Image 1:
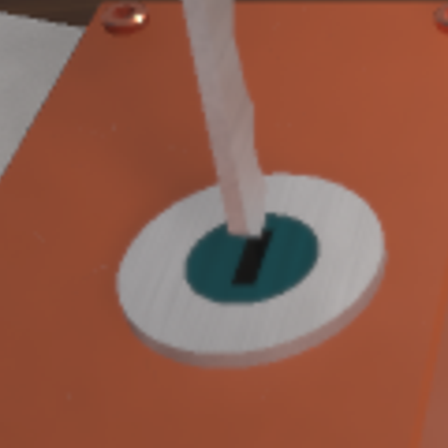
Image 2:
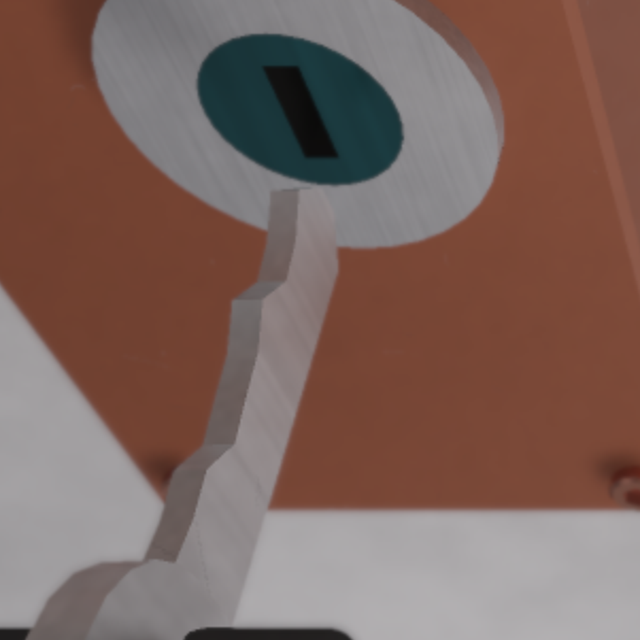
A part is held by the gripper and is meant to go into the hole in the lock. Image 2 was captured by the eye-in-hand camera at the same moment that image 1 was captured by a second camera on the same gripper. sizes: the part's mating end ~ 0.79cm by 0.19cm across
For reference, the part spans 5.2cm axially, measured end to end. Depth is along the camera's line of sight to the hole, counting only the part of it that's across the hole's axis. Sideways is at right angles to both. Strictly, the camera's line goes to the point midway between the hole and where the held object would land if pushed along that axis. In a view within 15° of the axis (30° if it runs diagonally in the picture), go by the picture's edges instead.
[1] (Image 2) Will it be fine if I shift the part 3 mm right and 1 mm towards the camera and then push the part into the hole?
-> Not yet. That move goes the wrong way. Swing the part's back end 2° left, pivoting on its leading end. Shift the part 3 mm left and 1 mm towards the camera. Then push it straight in.
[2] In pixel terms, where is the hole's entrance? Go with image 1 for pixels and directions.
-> (252, 257)
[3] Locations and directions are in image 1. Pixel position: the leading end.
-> (252, 228)
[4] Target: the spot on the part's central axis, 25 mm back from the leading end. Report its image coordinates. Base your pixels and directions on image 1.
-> (214, 25)
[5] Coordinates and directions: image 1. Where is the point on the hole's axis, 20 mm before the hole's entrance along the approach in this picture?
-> (213, 107)
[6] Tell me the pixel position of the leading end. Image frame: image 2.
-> (314, 200)
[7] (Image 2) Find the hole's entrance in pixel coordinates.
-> (302, 113)
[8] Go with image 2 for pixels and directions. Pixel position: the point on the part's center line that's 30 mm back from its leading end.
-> (198, 561)
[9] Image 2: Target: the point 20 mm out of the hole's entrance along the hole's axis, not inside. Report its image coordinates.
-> (214, 322)
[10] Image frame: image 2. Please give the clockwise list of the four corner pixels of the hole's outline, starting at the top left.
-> (261, 65), (298, 65), (340, 158), (305, 158)
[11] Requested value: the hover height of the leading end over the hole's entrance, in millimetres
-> 6 mm
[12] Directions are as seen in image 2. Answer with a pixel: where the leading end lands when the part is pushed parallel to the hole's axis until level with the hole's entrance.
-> (338, 139)
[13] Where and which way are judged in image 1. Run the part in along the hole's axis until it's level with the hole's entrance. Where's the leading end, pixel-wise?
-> (264, 273)
